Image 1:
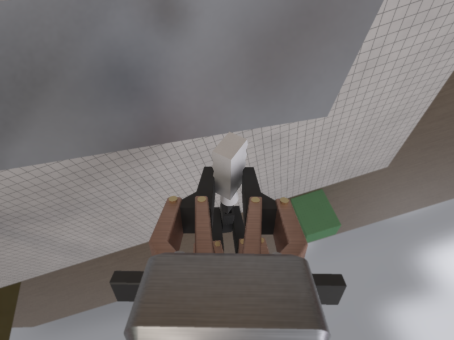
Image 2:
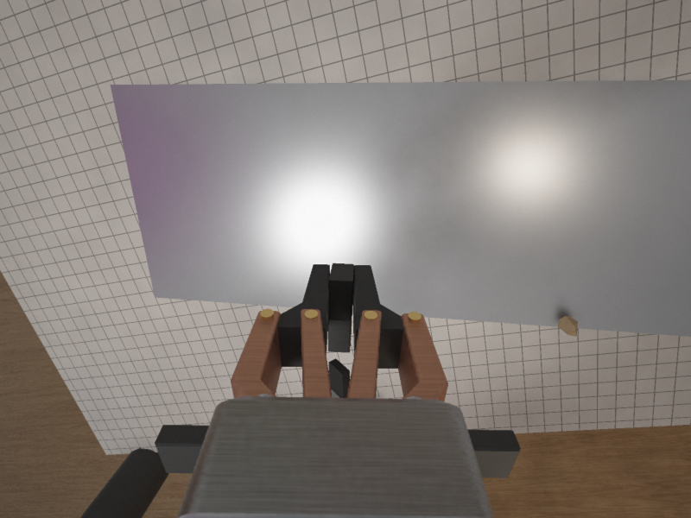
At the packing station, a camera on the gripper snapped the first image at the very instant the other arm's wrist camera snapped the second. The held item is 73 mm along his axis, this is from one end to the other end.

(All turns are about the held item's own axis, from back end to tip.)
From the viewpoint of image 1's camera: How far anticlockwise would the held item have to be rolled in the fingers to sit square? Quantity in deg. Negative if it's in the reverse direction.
30.6
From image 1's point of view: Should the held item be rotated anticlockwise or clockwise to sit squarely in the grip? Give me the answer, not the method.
anticlockwise
